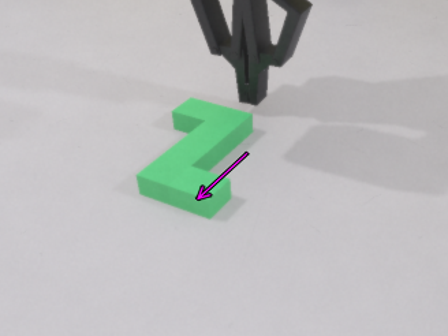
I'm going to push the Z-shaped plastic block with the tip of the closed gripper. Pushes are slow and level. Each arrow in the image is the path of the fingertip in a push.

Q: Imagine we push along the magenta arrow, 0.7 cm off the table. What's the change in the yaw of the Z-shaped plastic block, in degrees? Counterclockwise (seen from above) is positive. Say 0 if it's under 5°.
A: -13
